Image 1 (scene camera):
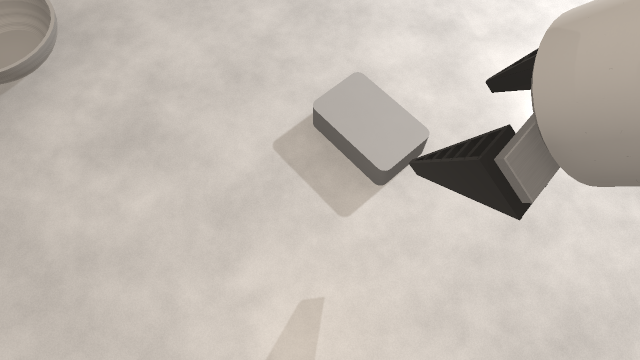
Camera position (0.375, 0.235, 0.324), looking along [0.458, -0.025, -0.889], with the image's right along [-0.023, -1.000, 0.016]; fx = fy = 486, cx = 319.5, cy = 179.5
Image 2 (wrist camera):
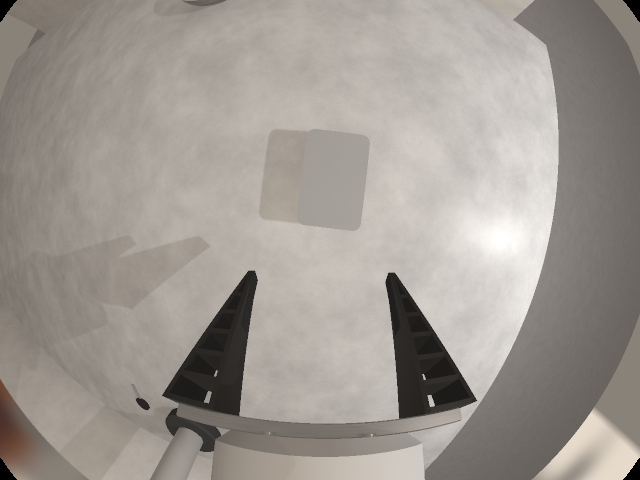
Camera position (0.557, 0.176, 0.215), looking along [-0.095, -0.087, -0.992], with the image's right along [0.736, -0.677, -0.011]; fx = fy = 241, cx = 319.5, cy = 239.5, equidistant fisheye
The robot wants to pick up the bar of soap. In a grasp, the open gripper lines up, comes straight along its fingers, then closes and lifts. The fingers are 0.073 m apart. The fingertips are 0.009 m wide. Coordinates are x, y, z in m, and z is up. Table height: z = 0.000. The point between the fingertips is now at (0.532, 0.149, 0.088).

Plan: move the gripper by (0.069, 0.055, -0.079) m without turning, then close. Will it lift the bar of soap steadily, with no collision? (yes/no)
yes
